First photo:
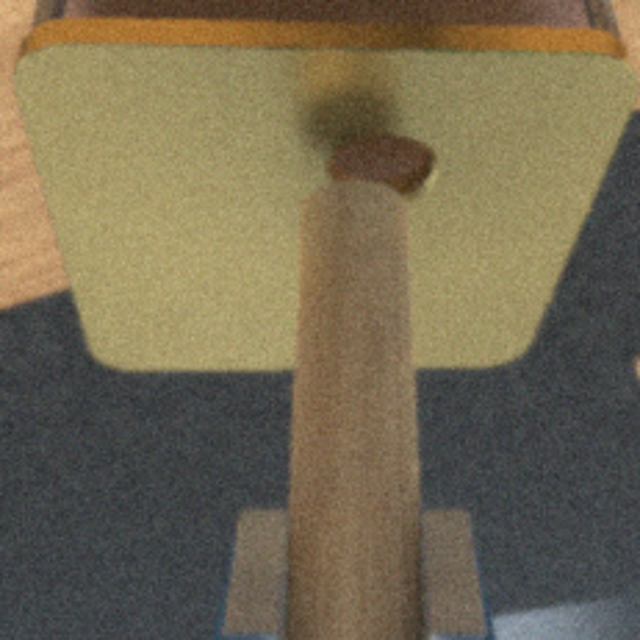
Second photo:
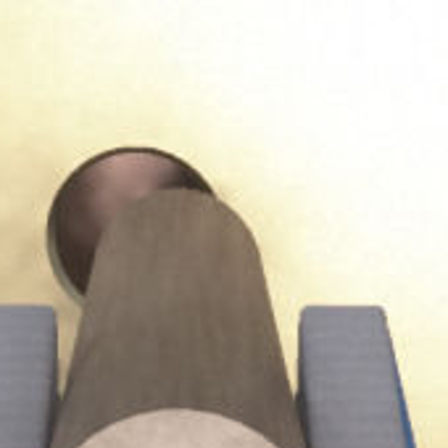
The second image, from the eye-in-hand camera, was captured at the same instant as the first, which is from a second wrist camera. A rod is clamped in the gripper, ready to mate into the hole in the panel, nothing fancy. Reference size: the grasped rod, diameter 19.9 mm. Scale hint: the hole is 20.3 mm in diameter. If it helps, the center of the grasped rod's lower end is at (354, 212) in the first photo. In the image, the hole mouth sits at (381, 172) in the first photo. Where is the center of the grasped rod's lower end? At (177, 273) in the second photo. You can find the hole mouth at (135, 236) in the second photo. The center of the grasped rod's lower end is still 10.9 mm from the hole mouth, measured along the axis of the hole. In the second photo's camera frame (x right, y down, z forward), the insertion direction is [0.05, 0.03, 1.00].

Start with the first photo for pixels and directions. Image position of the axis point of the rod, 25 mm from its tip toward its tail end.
(354, 332)
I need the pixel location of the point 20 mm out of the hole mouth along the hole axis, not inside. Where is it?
(388, 258)
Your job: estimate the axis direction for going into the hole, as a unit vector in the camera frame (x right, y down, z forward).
[-0.05, -0.82, 0.57]
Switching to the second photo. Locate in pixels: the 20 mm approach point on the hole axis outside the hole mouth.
(122, 272)
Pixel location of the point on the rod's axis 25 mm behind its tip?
(177, 323)
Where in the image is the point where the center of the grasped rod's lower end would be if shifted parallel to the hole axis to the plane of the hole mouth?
(182, 254)
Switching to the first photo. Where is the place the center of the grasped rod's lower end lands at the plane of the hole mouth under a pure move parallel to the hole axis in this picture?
(351, 166)
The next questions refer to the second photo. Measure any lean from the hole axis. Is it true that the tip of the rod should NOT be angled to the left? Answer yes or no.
yes
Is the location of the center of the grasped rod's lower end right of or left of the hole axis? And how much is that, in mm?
5.8 mm right
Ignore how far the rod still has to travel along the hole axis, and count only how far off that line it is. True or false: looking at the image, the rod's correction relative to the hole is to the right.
False
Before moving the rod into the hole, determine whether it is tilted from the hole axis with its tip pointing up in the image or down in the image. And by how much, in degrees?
1 deg down
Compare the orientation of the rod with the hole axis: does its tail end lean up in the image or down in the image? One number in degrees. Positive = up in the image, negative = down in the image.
1
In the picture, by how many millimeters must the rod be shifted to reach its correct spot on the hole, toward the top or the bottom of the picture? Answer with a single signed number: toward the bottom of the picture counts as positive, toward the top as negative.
-2.1 mm
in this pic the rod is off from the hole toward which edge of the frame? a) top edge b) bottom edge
b
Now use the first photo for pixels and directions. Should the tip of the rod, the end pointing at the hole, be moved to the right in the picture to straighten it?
No
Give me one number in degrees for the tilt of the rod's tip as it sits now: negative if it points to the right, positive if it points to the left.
-3°
